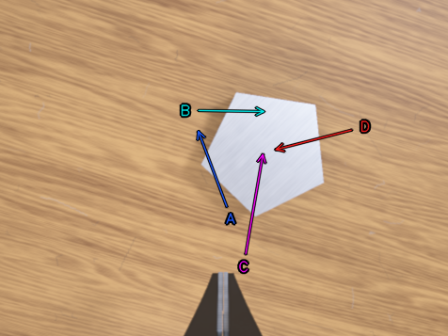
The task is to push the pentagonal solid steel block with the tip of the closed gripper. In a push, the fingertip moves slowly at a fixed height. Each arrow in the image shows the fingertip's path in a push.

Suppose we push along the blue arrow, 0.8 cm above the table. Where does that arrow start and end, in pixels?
From (226, 206) to (198, 131)

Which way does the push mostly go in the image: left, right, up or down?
up

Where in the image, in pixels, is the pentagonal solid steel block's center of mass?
(264, 151)

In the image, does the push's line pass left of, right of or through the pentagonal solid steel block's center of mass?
Left of it

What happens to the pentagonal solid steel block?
It slides, and turns clockwise by about 20° (seen from above).
